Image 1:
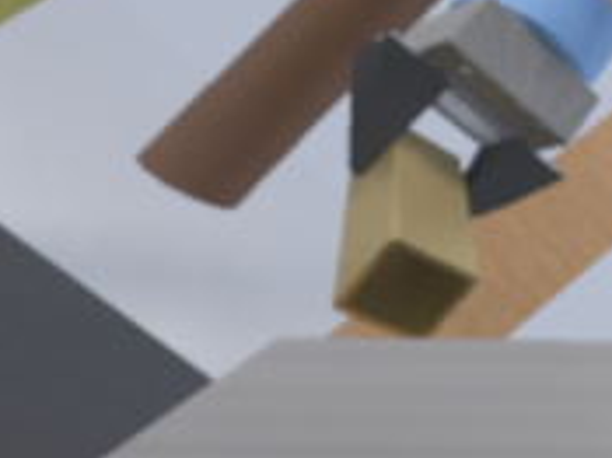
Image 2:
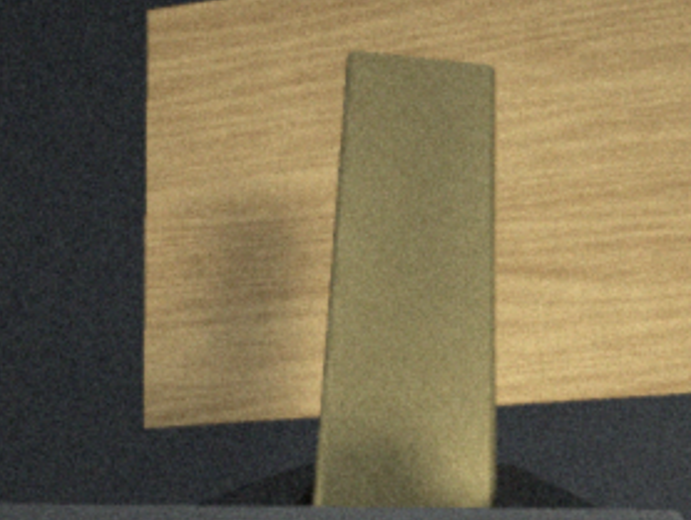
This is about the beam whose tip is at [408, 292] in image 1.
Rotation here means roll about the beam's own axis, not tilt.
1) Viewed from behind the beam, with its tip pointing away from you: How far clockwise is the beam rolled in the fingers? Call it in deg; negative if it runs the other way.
8

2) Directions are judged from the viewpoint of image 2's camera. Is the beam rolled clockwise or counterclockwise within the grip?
clockwise

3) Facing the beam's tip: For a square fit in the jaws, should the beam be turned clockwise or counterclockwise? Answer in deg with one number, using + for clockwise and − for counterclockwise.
8

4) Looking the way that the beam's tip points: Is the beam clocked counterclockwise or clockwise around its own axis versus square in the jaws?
clockwise
